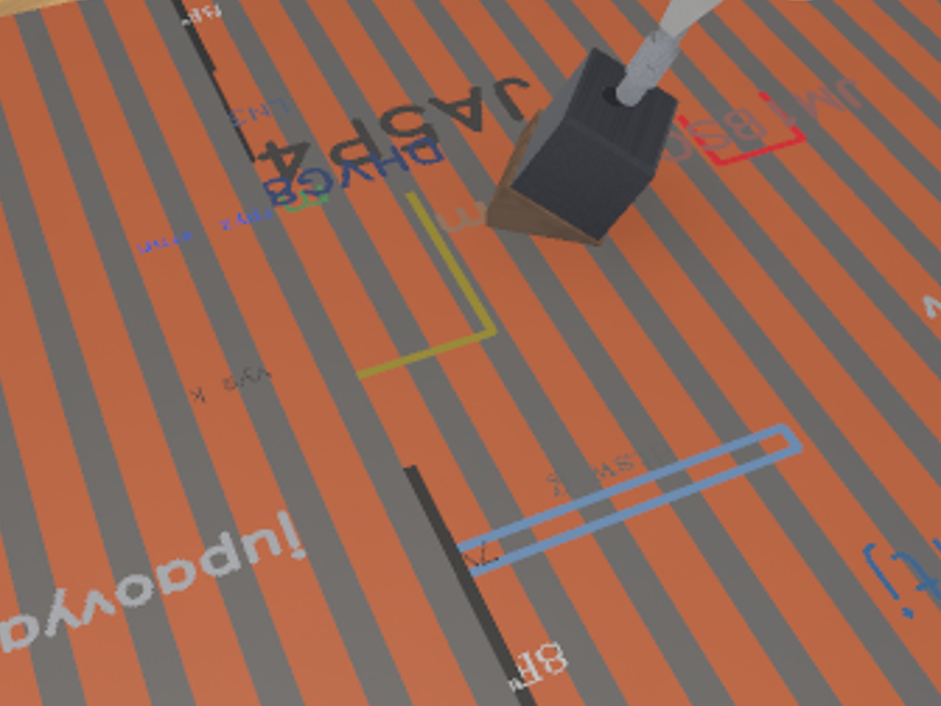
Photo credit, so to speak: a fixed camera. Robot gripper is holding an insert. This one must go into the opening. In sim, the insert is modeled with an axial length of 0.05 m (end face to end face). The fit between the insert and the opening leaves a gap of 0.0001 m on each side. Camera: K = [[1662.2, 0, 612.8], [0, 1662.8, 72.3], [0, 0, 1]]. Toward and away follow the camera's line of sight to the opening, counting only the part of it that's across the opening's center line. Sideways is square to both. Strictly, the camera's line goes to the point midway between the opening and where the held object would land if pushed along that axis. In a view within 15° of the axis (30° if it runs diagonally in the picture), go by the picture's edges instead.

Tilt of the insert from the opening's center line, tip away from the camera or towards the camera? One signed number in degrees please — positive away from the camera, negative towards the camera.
-8
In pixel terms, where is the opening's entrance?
[613, 96]
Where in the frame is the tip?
[625, 98]
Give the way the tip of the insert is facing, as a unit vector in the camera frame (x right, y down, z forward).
[-0.50, 0.72, 0.48]
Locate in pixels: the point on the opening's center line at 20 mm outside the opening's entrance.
[646, 55]
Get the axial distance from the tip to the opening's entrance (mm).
1.4
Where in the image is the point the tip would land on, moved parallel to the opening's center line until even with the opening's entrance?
[623, 101]
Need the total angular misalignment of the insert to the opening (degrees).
9
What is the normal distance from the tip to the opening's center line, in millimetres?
3.5
